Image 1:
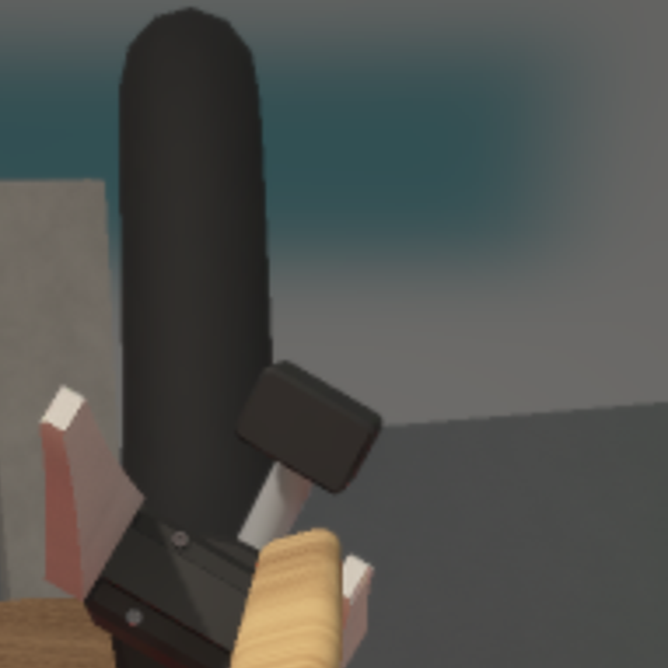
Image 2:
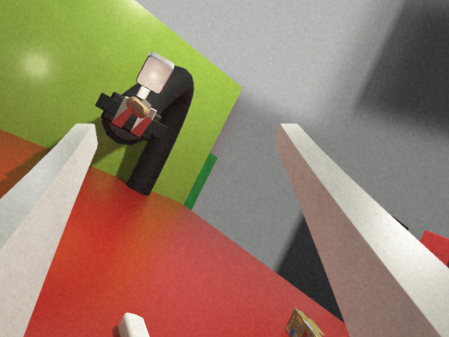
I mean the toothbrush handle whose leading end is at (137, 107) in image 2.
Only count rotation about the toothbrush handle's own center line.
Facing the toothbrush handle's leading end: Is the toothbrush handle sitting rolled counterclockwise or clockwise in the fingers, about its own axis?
Clockwise
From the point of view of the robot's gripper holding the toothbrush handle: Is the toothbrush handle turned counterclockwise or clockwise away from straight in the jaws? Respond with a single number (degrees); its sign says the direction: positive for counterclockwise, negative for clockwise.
16
